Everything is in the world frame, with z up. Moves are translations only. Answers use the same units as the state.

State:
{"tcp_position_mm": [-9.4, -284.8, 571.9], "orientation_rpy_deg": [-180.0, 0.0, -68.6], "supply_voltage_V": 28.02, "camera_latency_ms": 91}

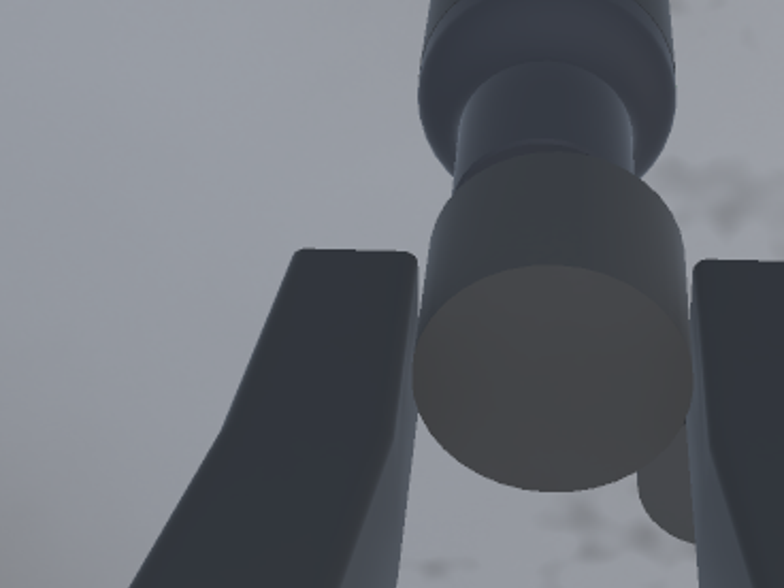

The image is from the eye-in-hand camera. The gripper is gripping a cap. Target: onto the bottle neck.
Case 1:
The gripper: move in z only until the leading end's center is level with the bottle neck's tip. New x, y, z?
[-9.4, -284.8, 562.4]

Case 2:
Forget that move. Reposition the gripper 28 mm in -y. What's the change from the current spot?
[0.0, -28.0, 0.0]
